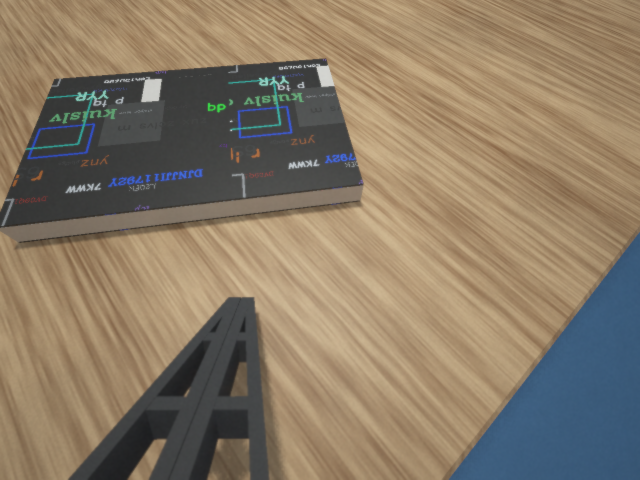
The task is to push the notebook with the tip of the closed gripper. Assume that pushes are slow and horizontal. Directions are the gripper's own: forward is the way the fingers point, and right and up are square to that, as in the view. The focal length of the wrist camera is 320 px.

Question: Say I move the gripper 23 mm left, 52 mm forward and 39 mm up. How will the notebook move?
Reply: It slides along with almost no turn.

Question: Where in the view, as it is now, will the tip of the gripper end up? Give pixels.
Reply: (208, 165)
